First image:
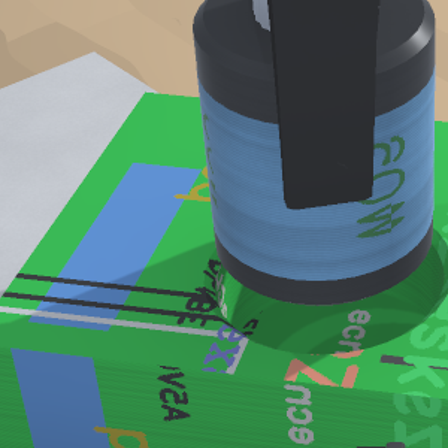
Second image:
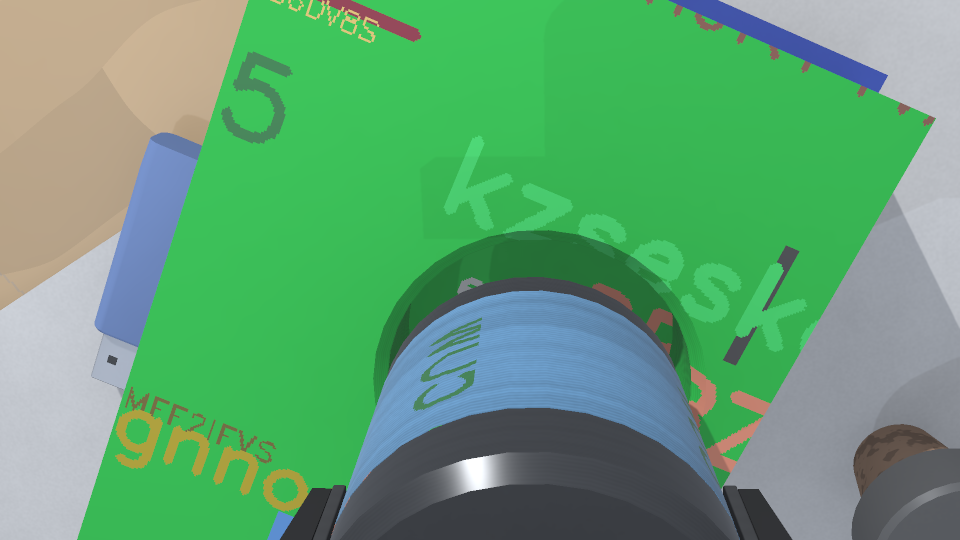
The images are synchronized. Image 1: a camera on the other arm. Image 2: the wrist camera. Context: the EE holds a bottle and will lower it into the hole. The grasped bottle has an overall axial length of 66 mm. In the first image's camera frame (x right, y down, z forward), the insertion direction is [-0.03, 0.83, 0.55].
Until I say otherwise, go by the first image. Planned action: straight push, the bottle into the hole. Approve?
Yes. It's lined up and straight, so push it straight in.
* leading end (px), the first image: (325, 240)
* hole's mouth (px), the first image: (330, 269)
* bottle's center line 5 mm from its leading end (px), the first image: (324, 221)
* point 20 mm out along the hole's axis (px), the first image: (325, 191)
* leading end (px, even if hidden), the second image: (531, 414)
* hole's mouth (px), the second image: (537, 390)
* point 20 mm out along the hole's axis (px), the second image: (535, 454)
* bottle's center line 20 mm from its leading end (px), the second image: (532, 484)
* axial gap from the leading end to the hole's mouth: 7.2 mm
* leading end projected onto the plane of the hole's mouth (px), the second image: (532, 393)
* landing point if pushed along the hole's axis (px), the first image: (327, 267)
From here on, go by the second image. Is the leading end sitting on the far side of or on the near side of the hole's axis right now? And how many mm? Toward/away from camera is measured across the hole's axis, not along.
0.5 mm to the far side
